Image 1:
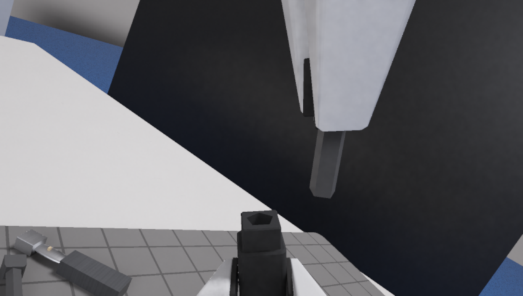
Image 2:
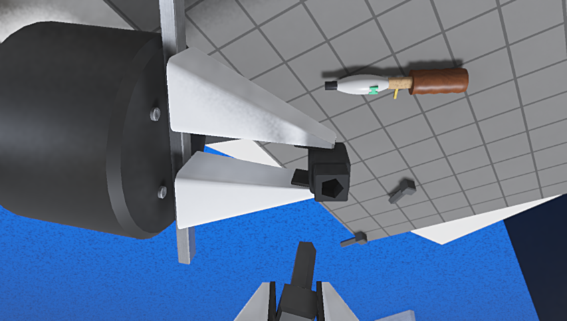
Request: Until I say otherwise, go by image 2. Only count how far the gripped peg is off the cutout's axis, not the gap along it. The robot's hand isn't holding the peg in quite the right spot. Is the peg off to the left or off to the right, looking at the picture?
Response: It's off to the left.
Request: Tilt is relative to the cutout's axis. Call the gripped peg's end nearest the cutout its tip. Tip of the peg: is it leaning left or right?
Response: Right.
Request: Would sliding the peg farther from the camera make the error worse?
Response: Yes
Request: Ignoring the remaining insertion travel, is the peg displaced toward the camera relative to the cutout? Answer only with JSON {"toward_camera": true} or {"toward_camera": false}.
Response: {"toward_camera": false}
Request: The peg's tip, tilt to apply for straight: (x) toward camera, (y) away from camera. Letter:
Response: y
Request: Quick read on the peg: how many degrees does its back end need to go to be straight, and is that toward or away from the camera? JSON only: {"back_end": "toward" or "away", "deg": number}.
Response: {"back_end": "toward", "deg": 3}
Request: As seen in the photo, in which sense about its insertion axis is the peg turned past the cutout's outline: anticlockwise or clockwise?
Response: clockwise
